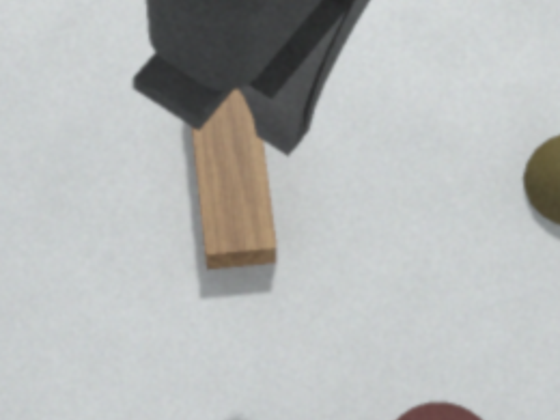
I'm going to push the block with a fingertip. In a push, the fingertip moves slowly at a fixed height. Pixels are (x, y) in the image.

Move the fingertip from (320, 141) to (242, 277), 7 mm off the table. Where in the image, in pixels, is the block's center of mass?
(231, 173)

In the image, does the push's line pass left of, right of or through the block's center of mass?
Right of it

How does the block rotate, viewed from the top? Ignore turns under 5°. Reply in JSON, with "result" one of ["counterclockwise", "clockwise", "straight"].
{"result": "clockwise"}
